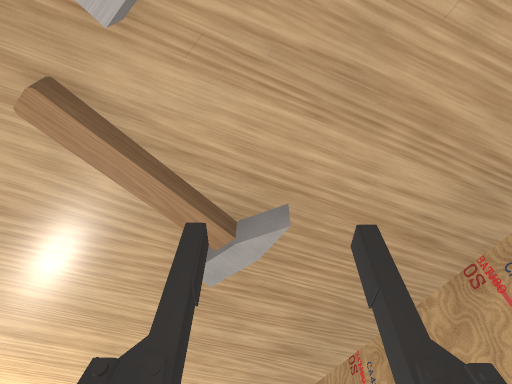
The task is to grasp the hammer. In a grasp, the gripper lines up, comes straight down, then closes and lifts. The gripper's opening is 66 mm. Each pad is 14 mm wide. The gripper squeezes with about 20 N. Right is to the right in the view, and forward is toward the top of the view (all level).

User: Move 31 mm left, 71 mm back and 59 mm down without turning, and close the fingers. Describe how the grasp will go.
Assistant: It's held firmly, and lifts cleanly.

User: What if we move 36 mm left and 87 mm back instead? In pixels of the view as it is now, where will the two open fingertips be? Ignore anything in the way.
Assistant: [164, 330] and [268, 331]

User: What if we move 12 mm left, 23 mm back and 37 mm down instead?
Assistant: [200, 216] and [311, 217]

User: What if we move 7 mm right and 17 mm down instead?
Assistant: [226, 208] and [359, 210]

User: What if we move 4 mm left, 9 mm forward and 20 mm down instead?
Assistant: [202, 191] and [338, 193]
